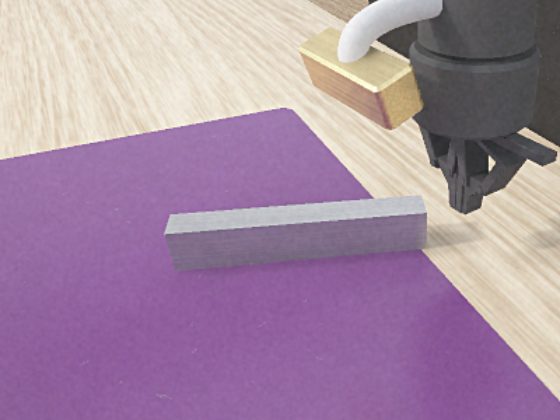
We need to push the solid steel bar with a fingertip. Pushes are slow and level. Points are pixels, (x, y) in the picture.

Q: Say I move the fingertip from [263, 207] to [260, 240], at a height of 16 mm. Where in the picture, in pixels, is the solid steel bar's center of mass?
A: [301, 231]

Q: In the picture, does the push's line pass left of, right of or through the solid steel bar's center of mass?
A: Left of it

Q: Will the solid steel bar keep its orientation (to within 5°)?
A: No.
